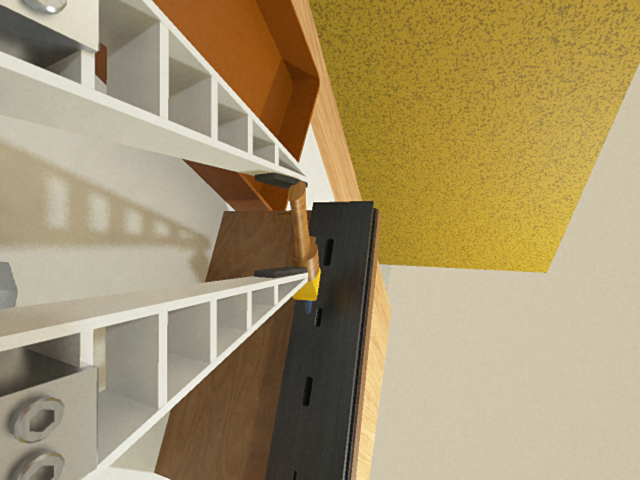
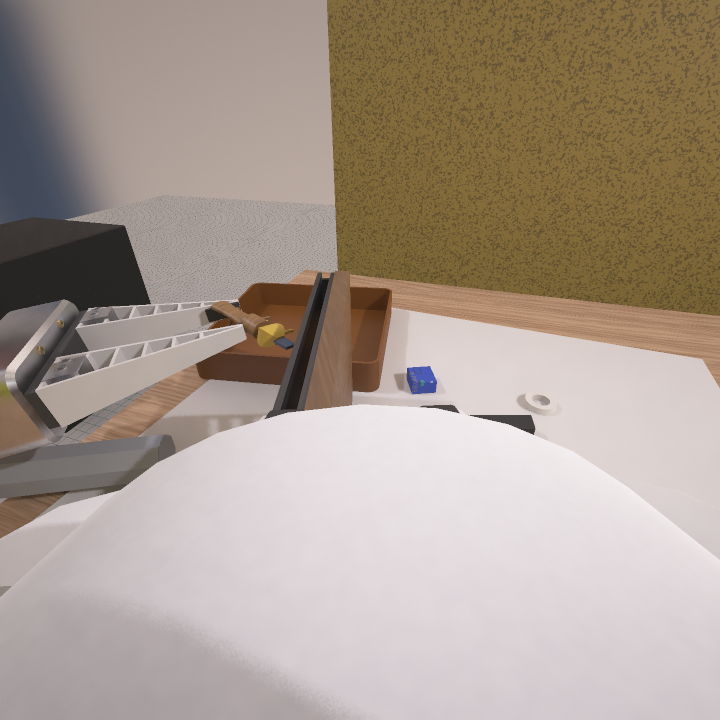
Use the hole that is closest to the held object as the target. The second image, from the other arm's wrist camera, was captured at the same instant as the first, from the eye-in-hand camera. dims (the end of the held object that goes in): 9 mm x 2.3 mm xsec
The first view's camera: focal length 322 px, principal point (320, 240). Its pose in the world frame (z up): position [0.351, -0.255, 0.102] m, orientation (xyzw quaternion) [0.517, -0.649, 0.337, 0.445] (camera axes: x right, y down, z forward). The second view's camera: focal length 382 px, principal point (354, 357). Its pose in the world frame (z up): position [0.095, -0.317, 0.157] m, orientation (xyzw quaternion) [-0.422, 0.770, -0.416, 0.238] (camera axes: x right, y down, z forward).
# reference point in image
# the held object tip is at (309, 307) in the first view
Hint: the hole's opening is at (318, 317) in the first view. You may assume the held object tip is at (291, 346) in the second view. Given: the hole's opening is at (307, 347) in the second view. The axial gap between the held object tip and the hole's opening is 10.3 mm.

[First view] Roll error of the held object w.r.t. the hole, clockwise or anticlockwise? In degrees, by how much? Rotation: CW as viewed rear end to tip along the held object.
anticlockwise, 10°
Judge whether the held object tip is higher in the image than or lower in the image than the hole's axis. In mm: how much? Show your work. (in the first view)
Tip at (309, 307), hole at (318, 317)
Gap along the axis ≈ 10.3 mm
Pushed straight in, it lands at (316, 310)
Its miss has a component of 5.4 px toward the top of the picture
Scale that way ≈ 1.98 px/mm
Offset = 5.4 / 1.98 = 2.7 mm
So: higher, 2.7 mm
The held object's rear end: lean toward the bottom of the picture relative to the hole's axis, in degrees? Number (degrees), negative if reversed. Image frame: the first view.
-35
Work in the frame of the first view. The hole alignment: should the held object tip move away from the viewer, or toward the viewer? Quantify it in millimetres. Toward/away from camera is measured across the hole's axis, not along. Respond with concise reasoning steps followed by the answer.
The first view: tip at (309, 307), hole at (318, 317)
The second view: tip at (291, 346), hole at (307, 347)
Let g be the gap along the axis, d the offset away from the first view's camera, and s the offset downward in the first view
s ≈ -2.7 mm
In the first view it looks 6.0 mm out along the axis: 0.37 g + 0.93 d + 0.02 s = 6.0
In the second view it looks 9.6 mm out along the axis: 0.99 g - 0.12 d + 0.11 s = 9.6
Solving: g = 10.3 mm, d = 2.4 mm
So: toward, 2.4 mm
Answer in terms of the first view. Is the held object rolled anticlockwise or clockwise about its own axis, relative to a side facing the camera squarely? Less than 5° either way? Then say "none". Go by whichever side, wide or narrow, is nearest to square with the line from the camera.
clockwise
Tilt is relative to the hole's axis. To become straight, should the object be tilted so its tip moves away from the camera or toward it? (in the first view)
It should be tilted so its tip moves toward the camera.
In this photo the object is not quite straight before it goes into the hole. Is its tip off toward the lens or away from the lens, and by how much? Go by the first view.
Away from the lens, 2°
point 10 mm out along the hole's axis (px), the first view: (311, 314)
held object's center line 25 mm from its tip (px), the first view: (305, 269)
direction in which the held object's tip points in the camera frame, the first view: [0.05, 0.79, 0.61]
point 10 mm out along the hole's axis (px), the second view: (290, 347)
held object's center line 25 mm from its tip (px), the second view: (261, 329)
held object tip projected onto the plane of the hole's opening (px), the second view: (308, 346)
